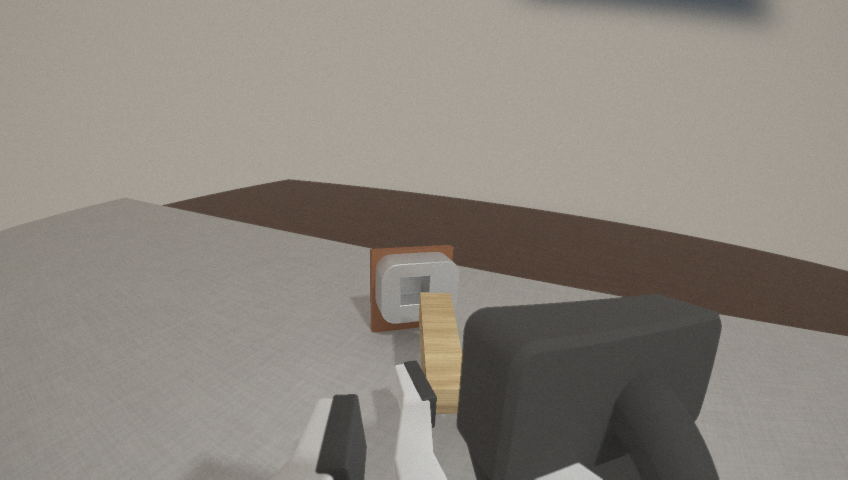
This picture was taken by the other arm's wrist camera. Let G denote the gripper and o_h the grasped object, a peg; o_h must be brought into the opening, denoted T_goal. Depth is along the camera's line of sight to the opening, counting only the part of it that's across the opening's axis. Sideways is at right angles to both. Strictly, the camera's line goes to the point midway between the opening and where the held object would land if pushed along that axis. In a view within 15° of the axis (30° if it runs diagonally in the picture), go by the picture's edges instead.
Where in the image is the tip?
(434, 305)
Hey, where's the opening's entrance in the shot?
(415, 291)
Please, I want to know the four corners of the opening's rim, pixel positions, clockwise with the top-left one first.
(401, 278), (430, 276), (428, 303), (400, 305)
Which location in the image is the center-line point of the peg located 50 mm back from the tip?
(441, 362)
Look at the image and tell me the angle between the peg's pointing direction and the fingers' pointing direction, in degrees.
18 degrees
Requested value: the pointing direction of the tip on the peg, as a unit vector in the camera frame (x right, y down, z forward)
[-0.05, -0.46, 0.89]
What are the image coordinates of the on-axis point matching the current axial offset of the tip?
(428, 309)
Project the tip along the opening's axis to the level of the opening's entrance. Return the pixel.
(420, 287)
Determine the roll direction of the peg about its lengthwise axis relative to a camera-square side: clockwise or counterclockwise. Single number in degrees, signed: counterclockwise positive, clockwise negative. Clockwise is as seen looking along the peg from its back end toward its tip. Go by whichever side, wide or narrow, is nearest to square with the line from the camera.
-10
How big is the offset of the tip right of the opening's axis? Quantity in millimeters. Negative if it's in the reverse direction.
4.4
